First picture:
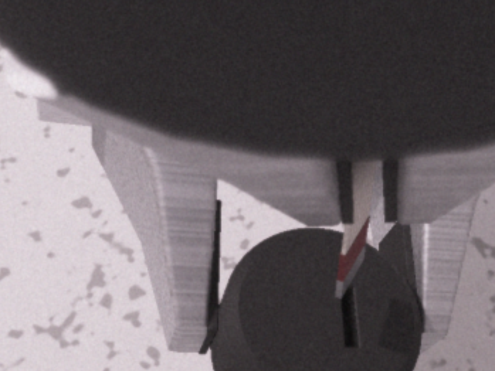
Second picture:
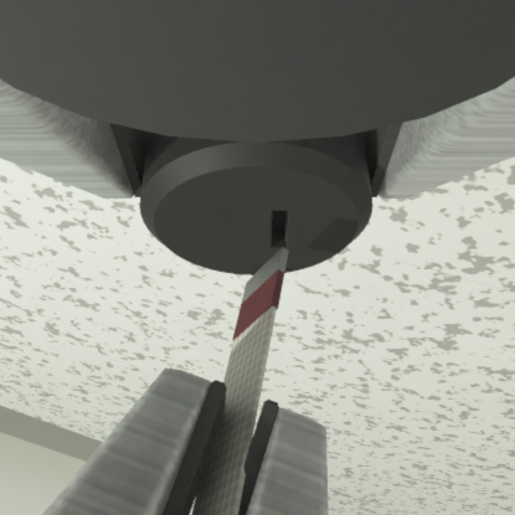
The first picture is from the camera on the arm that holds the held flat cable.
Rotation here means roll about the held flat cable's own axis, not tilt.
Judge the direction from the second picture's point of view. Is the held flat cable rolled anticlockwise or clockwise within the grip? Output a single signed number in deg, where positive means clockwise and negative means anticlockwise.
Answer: 23
